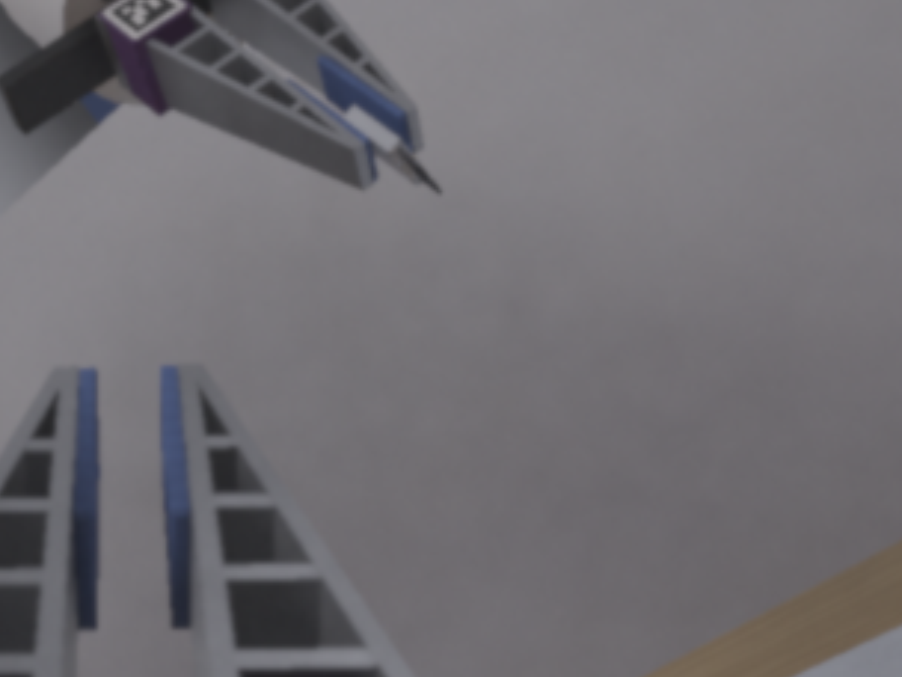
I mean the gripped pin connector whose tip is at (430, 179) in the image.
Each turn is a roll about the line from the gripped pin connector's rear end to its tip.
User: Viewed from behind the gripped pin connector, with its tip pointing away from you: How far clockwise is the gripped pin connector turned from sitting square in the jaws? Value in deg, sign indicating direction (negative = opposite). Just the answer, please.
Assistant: 19
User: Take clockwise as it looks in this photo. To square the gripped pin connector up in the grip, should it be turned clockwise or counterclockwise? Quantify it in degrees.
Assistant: 19 deg clockwise
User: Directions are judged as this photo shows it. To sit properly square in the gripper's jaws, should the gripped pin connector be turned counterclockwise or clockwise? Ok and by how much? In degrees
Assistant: 19 deg clockwise
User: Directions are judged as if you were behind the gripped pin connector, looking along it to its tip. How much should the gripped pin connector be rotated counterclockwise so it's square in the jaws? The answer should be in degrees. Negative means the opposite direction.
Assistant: 19
